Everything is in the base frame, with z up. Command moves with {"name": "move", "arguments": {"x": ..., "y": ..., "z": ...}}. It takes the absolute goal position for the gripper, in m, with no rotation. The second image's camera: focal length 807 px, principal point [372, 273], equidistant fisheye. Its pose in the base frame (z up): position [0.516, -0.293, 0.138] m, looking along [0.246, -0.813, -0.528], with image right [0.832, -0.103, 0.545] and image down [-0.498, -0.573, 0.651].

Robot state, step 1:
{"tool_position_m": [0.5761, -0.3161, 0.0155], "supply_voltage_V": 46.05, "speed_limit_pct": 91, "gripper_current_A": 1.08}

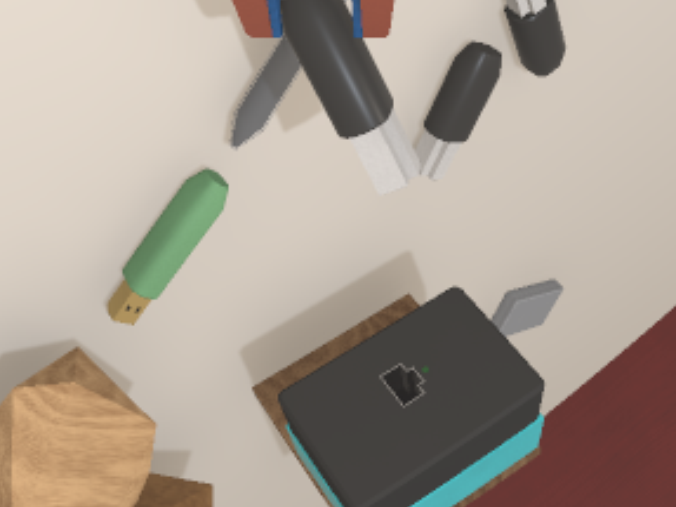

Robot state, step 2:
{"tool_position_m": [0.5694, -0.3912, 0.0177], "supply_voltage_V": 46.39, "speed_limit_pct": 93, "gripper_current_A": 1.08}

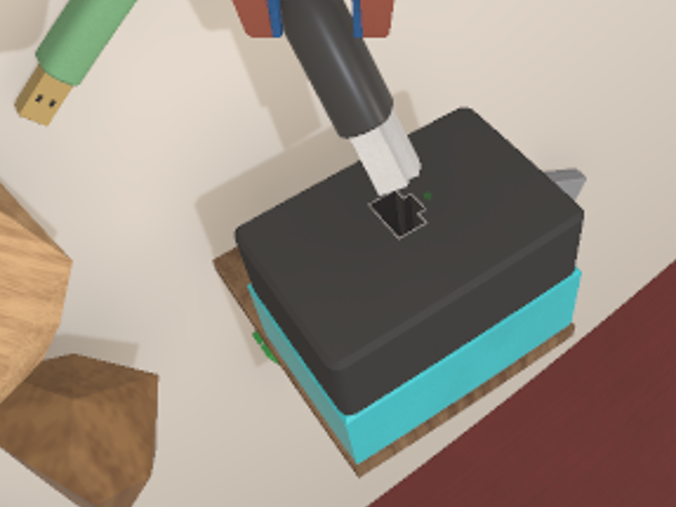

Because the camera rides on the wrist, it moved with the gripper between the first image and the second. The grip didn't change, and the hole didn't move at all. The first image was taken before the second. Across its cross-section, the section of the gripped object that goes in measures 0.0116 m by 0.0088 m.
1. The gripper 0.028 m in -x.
{"name": "move", "arguments": {"x": 0.5414, "y": -0.3912, "z": 0.0177}}
